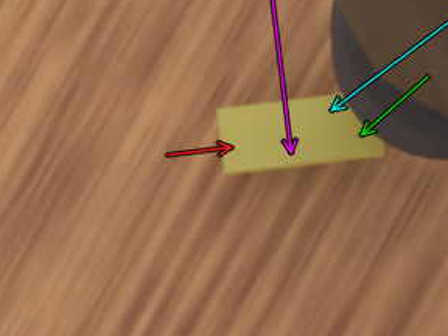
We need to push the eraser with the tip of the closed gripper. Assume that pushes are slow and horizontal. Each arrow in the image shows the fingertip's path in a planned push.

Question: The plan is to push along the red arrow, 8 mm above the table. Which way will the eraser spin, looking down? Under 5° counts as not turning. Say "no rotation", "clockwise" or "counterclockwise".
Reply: no rotation
